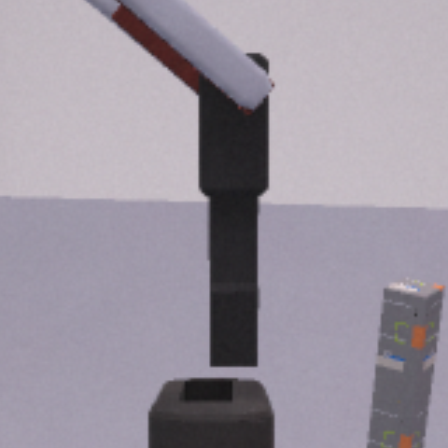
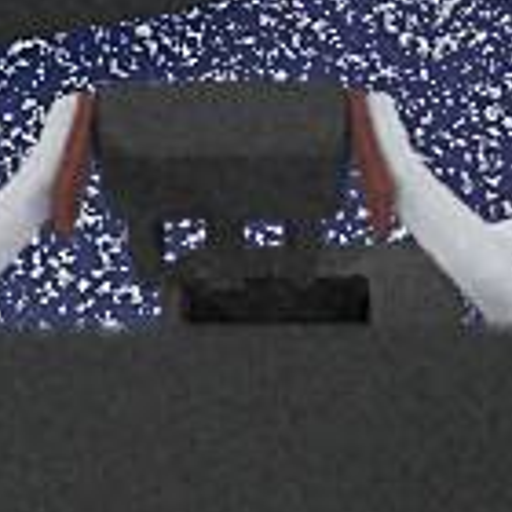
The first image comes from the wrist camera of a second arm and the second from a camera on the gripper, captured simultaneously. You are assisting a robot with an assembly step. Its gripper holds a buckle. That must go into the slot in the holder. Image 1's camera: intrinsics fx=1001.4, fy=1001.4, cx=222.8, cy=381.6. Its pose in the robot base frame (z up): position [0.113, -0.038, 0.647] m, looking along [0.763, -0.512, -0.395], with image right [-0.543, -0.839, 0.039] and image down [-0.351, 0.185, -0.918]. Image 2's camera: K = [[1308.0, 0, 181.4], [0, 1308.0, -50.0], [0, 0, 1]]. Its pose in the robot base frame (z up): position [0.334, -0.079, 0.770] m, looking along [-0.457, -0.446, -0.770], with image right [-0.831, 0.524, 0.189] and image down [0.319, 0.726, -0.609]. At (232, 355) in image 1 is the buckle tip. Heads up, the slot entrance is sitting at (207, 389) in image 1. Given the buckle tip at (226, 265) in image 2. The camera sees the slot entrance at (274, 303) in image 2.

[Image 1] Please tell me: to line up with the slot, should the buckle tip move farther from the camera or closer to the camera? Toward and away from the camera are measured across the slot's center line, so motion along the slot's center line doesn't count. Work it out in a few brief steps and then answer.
Image 1: tip at (232, 355), slot at (207, 389)
Image 2: tip at (226, 265), slot at (274, 303)
Let g be the gap along the axis, d the offset away from image 1's camera, and s the offset to the right in image 1
s ≈ 4.3 mm
In image 1 it looks 6.2 mm out along the axis: 0.99 g + 0.12 d = 6.2
In image 2 it looks -6.8 mm across the axis (right is positive): -1.0 d + 0.09 s = -6.8
Solving: g = 5.4 mm, d = 7.2 mm
=> Closer
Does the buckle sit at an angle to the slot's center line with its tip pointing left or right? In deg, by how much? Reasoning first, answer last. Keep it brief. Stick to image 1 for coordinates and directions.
Tip at (232, 355)
30 mm back along its center line: (232, 183)
If it were straight, that would be at (232, 183)
The difference has a component of 0.7 px left
At about 5.76 px/mm, that's 0.7 / 5.76 = 0.1 mm
Its back end leans asin(0.1 / 30) = 0° that way
=> 0°
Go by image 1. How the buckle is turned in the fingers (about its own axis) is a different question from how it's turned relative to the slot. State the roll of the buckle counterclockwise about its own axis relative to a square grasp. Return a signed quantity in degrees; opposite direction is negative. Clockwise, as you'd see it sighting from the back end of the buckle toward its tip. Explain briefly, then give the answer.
Across its tip, its midline runs from (210, 355) to (254, 354)
Square in the fingers, that would run from (210, 355) to (254, 354)
So it's rolled about 0°
=> 0
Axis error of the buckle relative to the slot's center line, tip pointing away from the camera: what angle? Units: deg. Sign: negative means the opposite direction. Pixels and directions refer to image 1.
+4
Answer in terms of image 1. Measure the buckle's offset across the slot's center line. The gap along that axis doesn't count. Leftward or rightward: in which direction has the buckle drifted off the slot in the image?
Rightward
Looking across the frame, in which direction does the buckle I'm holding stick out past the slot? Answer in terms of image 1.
To the right.
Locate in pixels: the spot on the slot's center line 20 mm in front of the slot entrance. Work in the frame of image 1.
(207, 272)
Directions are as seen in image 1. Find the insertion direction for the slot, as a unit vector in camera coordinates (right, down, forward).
[0.00, 0.99, 0.11]
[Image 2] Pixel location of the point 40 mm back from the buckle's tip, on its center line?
(222, 147)
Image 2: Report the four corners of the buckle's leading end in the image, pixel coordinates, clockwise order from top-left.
(143, 242), (309, 241), (311, 288), (142, 290)
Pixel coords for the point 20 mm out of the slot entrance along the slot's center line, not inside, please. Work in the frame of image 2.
(268, 252)
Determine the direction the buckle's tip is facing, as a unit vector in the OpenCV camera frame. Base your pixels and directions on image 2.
[0.04, 0.59, 0.81]
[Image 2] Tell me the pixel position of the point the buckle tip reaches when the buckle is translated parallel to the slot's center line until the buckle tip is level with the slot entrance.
(229, 278)
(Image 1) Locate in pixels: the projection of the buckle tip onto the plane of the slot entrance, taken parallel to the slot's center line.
(232, 385)
